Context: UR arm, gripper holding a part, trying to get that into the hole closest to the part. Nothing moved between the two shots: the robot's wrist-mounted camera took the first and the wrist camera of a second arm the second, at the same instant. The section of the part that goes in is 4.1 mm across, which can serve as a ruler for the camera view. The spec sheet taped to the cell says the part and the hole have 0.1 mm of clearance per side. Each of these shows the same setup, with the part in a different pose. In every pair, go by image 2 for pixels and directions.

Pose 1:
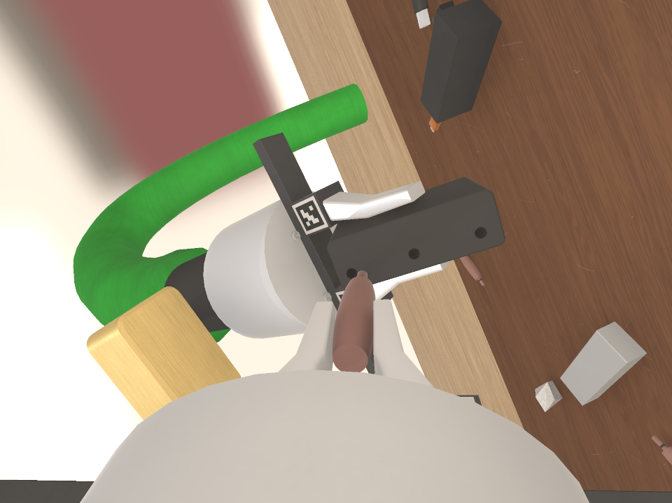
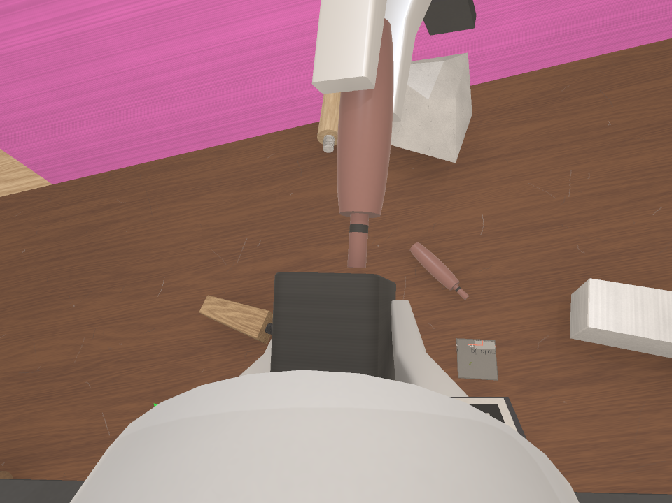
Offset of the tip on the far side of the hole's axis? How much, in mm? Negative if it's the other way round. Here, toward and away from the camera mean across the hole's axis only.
3.7

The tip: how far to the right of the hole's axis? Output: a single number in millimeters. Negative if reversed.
1.9

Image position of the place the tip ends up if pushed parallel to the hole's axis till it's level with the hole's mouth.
(356, 275)

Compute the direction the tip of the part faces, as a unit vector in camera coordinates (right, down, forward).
[-0.06, 1.00, -0.06]

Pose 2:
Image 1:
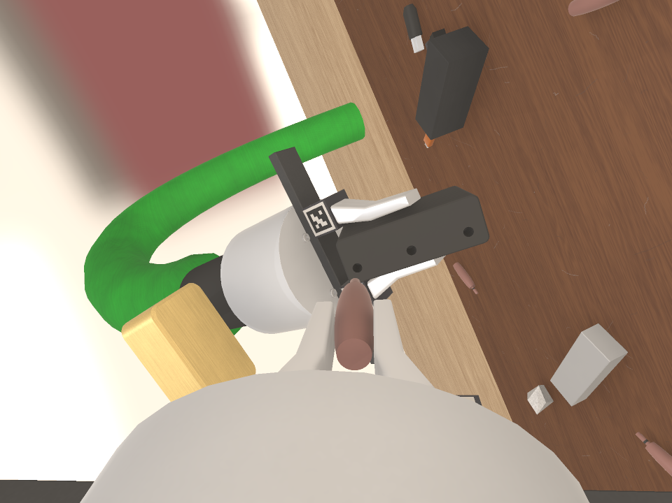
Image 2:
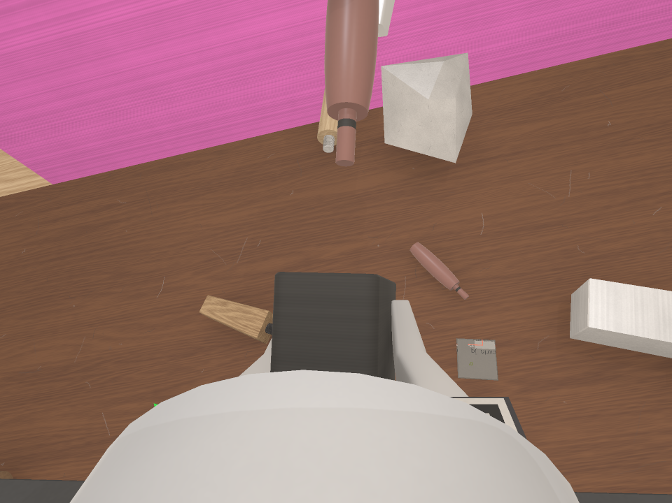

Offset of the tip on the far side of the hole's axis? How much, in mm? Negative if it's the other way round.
0.9

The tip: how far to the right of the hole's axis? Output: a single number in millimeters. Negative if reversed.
-1.2

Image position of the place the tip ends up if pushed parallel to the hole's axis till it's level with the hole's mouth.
(341, 274)

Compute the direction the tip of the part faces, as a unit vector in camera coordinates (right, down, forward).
[-0.05, 0.99, -0.14]

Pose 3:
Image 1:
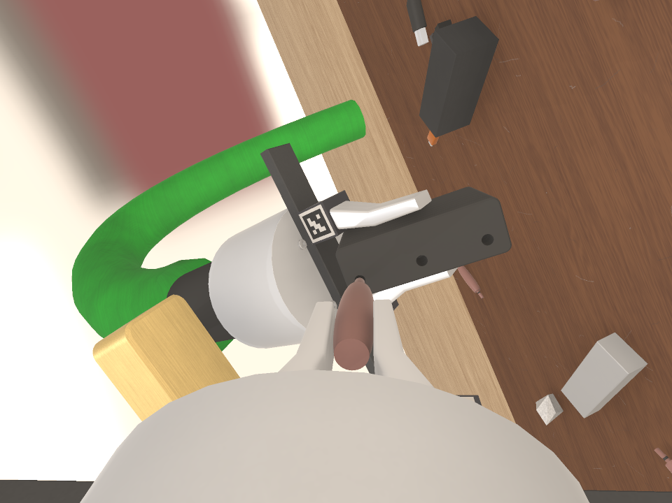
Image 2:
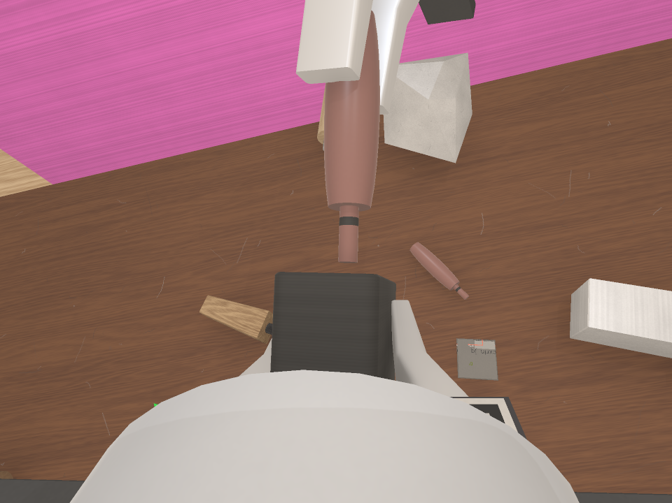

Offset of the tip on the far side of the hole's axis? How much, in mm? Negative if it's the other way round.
0.0

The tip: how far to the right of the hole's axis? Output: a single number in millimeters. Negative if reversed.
0.0

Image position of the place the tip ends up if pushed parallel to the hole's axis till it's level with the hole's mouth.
(347, 274)

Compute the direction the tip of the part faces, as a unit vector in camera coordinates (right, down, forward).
[-0.03, 0.99, -0.10]
